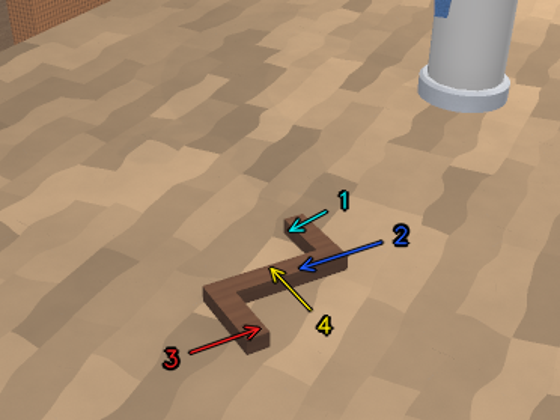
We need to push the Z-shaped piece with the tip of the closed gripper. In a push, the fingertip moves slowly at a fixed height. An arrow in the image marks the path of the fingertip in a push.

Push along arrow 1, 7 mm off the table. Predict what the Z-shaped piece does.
It slides, and turns counterclockwise by about 10° (seen from above).
